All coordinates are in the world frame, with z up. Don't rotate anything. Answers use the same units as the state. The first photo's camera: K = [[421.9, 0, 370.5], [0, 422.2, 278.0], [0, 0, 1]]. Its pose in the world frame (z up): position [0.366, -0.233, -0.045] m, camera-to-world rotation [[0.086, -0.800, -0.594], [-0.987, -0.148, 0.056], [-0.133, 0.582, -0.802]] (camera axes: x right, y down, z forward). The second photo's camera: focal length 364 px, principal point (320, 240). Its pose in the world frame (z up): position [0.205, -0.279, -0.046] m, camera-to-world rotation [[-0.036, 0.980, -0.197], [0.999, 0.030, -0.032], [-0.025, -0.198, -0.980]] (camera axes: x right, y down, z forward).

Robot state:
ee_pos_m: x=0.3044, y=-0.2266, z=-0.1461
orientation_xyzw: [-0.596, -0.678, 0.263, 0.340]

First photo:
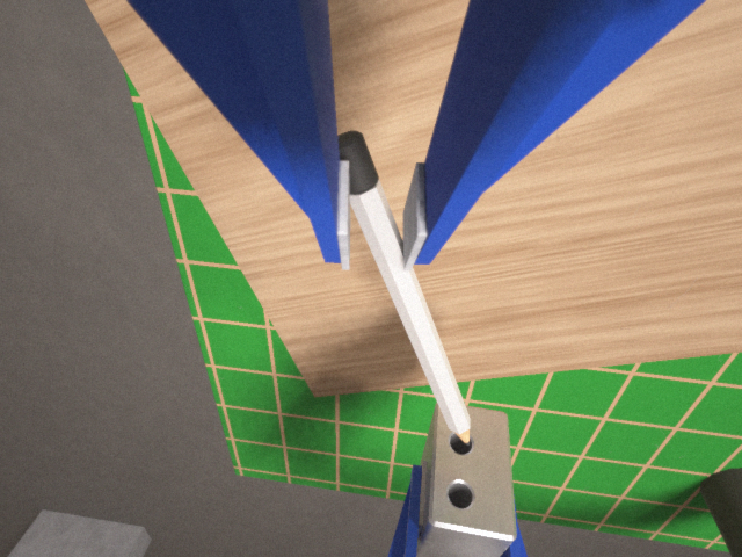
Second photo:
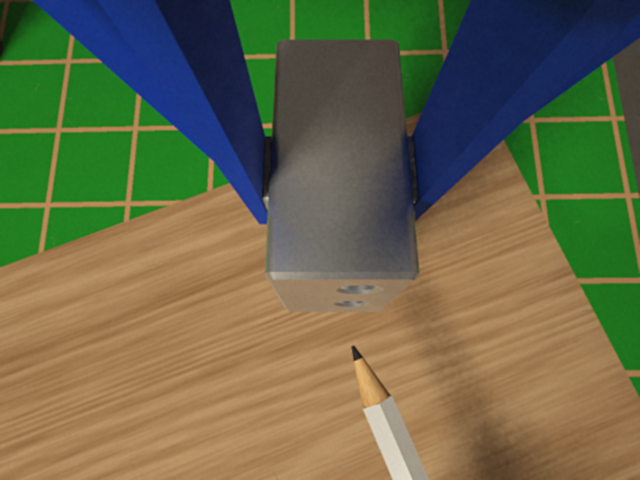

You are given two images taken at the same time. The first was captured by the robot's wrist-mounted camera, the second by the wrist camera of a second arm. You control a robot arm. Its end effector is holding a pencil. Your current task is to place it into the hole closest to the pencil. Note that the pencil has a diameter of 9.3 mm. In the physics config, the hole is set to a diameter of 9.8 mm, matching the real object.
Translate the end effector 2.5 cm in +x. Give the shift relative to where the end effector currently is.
x=0.0250, y=0.0000, z=0.0000
